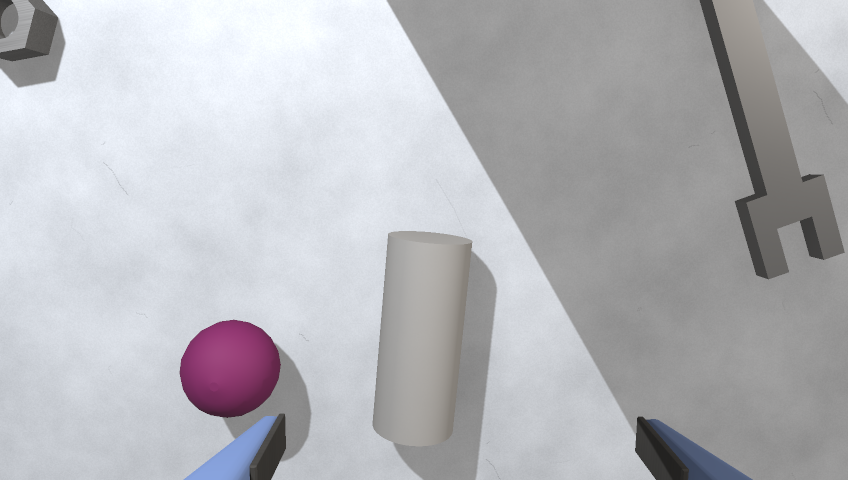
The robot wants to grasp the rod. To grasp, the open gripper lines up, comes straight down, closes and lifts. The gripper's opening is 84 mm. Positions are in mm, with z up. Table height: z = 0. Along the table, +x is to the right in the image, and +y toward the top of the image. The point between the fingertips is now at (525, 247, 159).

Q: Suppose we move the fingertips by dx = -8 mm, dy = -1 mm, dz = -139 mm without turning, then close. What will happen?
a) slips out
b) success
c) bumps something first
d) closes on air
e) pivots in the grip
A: b

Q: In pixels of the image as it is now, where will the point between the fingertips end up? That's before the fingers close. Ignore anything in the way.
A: (423, 297)

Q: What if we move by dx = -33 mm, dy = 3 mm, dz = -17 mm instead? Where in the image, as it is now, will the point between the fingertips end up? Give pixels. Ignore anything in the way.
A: (335, 391)
